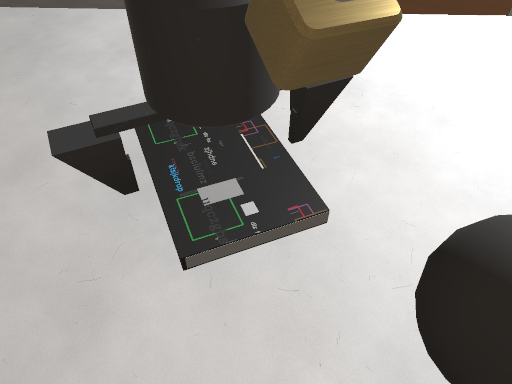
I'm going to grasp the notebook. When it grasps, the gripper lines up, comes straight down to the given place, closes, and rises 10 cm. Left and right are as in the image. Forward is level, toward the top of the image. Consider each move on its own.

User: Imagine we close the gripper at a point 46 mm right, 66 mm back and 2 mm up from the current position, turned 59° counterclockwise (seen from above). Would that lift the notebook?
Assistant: No

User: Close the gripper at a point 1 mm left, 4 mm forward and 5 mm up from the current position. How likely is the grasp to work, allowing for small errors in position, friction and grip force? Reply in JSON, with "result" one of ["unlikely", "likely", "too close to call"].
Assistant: {"result": "too close to call"}

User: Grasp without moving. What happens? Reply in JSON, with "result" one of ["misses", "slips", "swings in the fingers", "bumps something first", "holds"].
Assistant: {"result": "holds"}

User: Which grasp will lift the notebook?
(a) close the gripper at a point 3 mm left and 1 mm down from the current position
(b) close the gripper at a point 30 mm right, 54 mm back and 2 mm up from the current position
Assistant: (a)

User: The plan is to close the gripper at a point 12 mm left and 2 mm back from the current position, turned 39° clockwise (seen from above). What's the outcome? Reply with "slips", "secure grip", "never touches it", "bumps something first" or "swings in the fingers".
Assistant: bumps something first

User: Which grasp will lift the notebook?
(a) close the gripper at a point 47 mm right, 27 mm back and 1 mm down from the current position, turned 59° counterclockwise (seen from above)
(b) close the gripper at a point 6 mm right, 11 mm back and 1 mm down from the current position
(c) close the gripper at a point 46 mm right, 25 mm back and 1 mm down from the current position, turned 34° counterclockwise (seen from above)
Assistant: (b)

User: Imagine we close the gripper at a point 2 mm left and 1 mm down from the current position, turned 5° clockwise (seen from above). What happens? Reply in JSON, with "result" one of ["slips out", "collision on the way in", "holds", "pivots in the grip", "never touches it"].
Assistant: {"result": "holds"}

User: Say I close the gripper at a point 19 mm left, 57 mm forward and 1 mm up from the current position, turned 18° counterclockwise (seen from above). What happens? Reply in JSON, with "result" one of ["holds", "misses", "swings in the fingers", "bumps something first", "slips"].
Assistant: {"result": "slips"}

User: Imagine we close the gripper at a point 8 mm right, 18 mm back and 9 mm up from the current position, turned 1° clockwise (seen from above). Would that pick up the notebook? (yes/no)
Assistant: no
